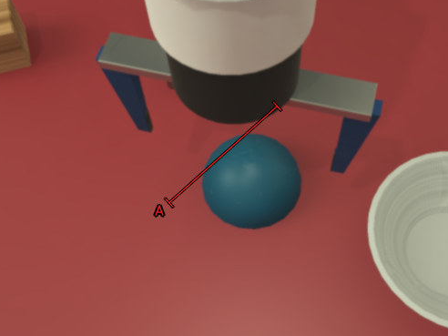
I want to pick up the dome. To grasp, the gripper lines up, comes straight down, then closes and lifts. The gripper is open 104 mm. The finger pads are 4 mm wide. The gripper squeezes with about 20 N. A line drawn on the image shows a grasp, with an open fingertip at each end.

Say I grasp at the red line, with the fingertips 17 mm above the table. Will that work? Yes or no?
No
